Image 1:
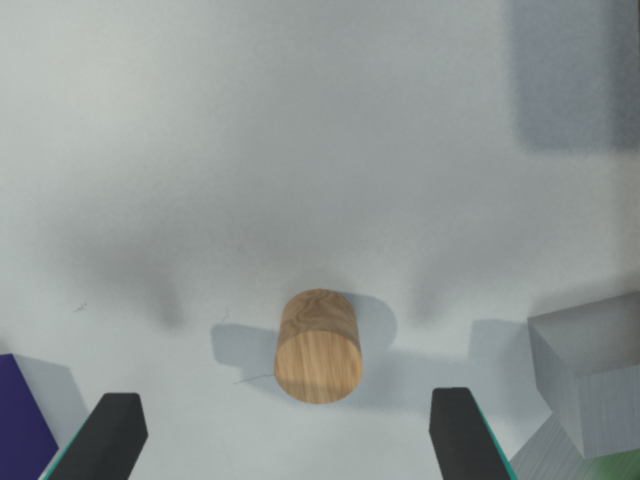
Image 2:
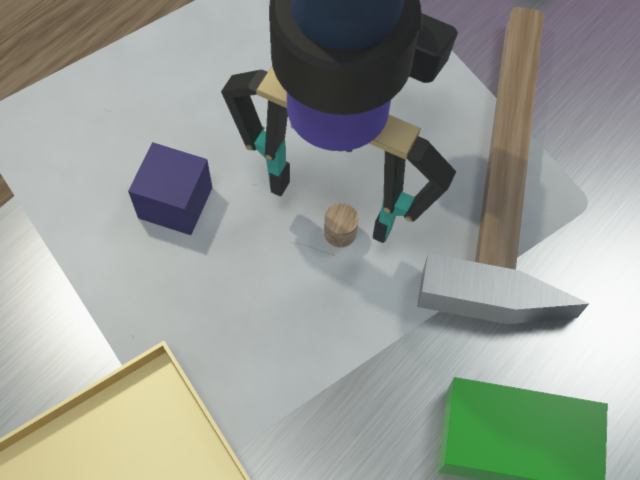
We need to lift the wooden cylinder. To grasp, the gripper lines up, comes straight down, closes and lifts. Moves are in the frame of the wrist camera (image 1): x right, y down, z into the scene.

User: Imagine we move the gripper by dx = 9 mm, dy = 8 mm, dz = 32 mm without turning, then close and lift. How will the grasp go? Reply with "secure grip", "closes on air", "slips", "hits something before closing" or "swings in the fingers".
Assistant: closes on air

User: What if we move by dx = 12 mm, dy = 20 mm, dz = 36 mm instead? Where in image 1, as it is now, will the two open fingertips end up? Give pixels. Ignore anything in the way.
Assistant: (223, 432) and (437, 429)
